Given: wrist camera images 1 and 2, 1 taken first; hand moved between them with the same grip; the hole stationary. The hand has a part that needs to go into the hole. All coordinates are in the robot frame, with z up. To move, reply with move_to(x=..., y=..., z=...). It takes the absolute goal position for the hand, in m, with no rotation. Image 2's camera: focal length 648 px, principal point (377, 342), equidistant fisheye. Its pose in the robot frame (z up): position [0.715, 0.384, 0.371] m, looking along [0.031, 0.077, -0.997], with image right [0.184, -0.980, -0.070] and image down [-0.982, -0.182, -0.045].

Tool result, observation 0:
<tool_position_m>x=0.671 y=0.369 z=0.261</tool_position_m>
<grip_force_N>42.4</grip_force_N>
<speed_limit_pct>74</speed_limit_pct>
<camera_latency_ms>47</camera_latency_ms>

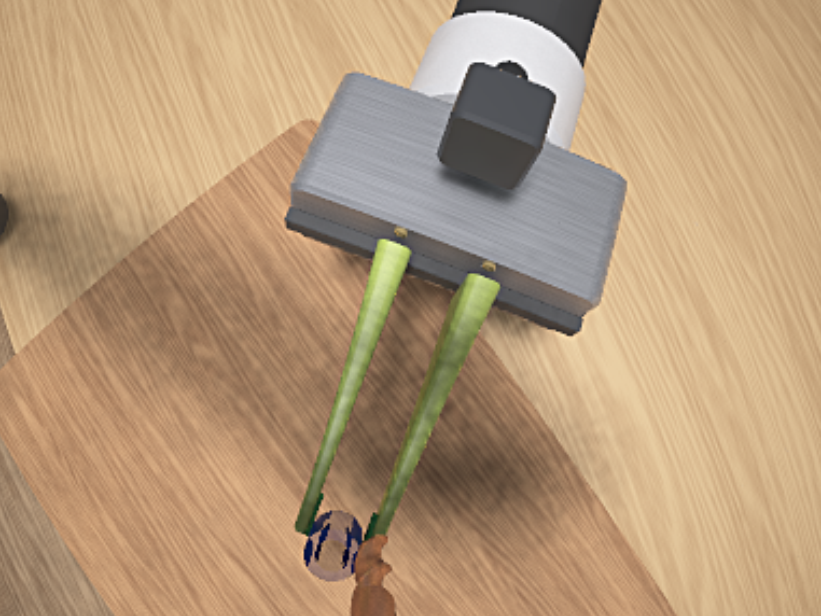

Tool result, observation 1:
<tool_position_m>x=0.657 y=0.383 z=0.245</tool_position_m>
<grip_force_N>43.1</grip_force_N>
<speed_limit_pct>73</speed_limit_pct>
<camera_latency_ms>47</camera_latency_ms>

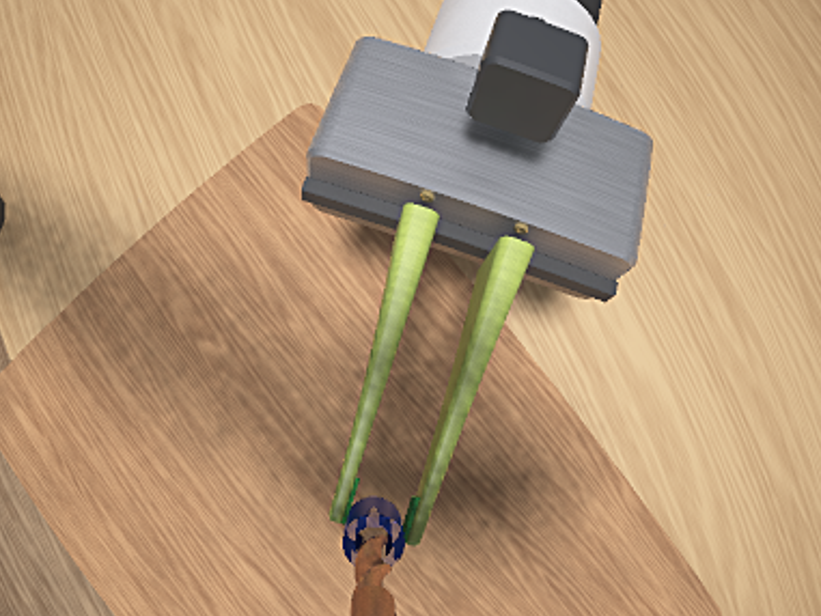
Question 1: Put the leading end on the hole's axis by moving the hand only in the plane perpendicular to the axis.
move_to(x=0.657, y=0.383, z=0.245)
